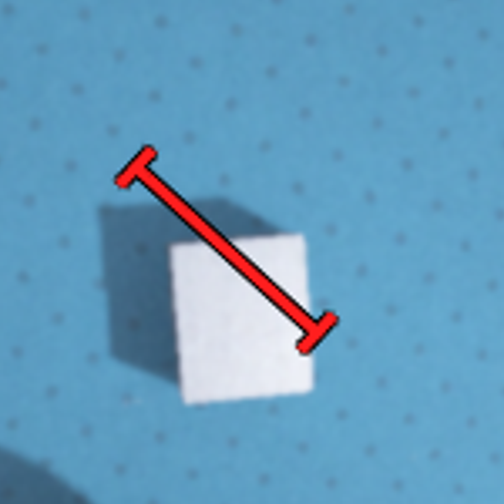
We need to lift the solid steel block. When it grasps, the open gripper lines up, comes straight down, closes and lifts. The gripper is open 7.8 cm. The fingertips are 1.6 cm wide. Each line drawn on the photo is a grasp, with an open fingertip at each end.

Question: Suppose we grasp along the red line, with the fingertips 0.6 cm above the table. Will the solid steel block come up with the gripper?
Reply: No
